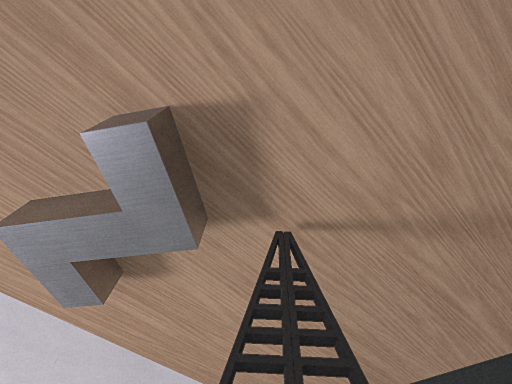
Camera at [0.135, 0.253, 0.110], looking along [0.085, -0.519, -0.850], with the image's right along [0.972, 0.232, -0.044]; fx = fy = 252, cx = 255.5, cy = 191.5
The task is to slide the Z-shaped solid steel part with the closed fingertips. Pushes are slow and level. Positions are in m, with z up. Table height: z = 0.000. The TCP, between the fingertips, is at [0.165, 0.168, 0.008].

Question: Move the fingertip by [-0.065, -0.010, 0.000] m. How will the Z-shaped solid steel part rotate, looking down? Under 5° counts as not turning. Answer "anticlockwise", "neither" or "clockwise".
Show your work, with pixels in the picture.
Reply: The push goes from [283, 235] to [158, 223].
In the picture, it goes mostly left.
The center of mass is at [108, 222]. Projected to the push's height, it's at [112, 218].
The push's line passes through the center of mass.
Pushing left, through the center of mass, slides it with almost no turn.
Answer: neither
